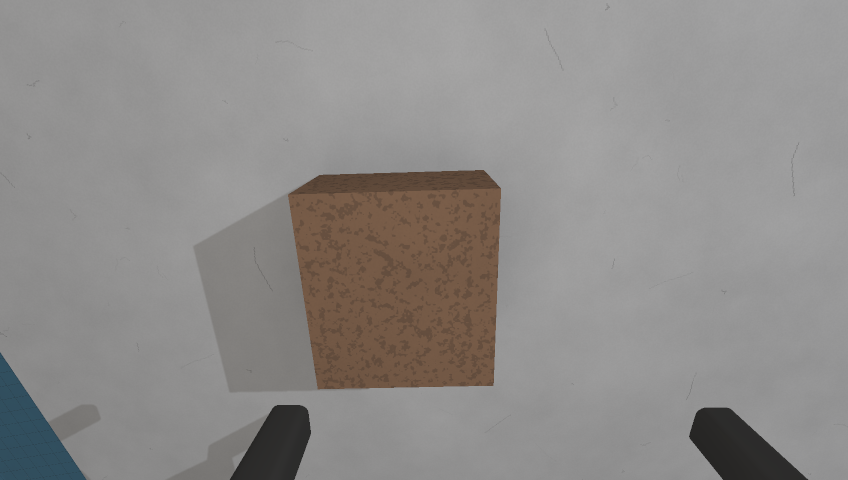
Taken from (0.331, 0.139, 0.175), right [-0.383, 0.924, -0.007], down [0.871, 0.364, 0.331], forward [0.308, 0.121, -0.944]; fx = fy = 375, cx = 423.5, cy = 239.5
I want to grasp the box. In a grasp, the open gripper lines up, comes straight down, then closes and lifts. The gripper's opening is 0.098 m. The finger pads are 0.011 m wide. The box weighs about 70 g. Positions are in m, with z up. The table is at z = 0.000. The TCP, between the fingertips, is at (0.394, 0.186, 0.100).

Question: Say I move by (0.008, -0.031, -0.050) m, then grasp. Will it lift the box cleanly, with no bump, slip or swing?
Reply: No.

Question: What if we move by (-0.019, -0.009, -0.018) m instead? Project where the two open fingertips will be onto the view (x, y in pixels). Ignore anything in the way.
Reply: (315, 313) and (663, 315)

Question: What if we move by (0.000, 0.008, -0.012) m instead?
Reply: (348, 398) and (688, 400)

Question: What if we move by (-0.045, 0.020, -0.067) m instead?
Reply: (441, 220) and (690, 221)

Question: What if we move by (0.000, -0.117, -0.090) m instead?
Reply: (118, 183) and (337, 183)
